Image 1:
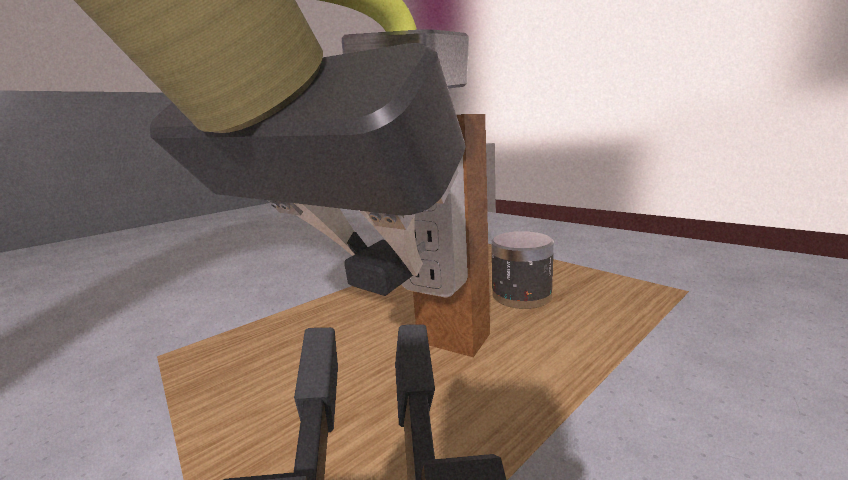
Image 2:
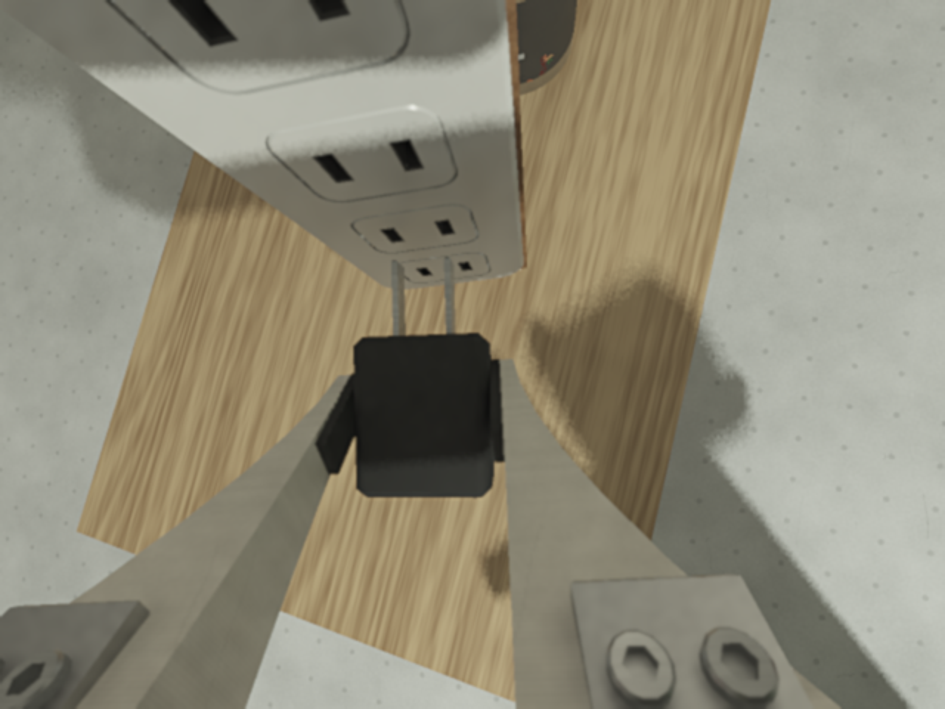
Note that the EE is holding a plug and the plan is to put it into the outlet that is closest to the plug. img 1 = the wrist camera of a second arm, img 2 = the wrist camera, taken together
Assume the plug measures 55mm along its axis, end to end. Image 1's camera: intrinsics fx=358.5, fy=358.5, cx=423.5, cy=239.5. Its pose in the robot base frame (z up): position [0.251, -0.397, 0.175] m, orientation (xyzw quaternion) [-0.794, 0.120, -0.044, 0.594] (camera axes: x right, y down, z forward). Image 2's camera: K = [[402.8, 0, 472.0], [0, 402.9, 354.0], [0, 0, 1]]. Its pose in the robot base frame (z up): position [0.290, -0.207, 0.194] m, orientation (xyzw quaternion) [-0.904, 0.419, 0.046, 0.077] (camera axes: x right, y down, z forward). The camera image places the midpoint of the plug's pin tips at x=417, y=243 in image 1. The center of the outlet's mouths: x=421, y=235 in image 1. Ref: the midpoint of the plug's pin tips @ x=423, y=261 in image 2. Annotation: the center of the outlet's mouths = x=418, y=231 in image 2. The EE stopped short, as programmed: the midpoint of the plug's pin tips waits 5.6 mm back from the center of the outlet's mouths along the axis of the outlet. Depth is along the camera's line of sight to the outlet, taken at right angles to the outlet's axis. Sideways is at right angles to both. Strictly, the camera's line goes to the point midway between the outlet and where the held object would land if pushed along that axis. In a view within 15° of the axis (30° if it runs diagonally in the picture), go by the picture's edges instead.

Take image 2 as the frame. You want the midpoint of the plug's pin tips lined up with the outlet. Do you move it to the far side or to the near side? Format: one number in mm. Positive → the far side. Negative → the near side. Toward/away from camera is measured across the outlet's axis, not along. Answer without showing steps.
-5
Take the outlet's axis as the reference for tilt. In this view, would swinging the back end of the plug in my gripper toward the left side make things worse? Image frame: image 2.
Yes
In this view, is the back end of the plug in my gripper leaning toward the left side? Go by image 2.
Yes
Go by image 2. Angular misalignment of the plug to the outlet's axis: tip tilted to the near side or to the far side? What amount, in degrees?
near side, 5 degrees
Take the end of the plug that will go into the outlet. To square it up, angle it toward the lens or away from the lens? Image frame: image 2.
Away from the lens
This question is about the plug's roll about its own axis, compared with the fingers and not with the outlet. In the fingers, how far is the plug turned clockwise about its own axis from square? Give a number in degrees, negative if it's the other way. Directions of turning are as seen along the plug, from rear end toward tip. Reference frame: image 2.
0
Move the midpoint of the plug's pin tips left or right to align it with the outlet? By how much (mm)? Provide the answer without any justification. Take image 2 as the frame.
left, 1 mm
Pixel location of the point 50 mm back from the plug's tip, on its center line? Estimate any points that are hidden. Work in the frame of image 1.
x=368, y=275
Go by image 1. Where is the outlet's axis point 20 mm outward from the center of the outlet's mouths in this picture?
x=406, y=243
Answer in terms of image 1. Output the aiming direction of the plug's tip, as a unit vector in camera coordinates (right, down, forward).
[0.55, -0.36, 0.75]
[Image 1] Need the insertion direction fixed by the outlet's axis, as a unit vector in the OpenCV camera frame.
[0.50, -0.29, 0.82]
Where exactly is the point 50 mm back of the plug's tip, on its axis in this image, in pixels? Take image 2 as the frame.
x=428, y=467
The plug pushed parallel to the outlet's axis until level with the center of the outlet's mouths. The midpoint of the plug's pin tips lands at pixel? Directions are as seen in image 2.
x=421, y=239
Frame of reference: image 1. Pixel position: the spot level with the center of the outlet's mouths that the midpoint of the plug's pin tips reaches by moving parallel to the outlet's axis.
x=421, y=241
